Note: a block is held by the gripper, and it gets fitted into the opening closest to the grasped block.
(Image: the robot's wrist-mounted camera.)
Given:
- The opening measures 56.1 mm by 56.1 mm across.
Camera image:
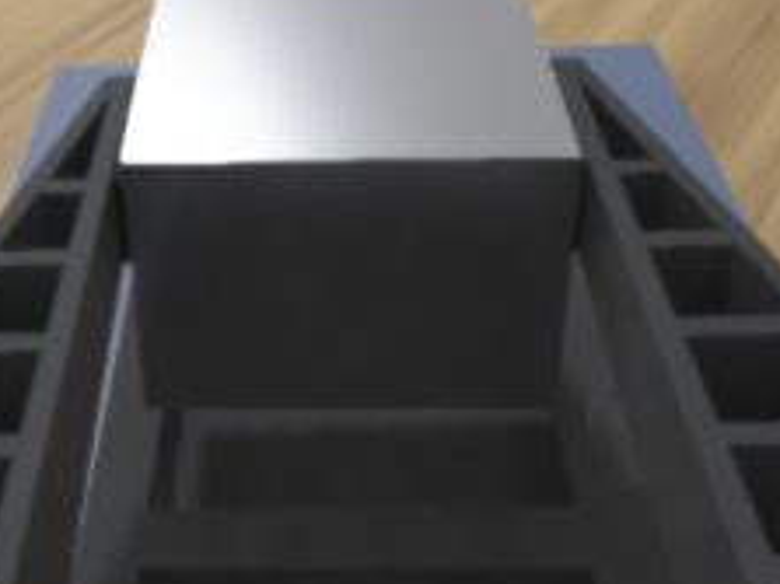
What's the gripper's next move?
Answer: It's lined up and straight, so push it straight in.
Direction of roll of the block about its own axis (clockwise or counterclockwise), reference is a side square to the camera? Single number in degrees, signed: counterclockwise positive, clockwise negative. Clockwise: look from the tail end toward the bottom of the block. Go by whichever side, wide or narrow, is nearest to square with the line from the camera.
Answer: 2
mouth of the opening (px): (353, 371)
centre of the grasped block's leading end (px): (342, 285)
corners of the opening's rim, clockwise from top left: (182, 268), (520, 260), (580, 506), (147, 509)
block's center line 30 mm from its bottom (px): (342, 104)
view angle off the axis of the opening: 51°
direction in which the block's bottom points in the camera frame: [0.05, 0.86, 0.50]
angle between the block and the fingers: 90°
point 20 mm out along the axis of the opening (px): (350, 259)
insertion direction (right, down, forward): [0.08, 0.88, 0.48]
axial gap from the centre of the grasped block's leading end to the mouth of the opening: 1.5 cm
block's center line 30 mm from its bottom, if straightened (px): (335, 101)
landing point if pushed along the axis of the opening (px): (344, 365)
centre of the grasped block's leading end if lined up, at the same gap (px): (351, 290)
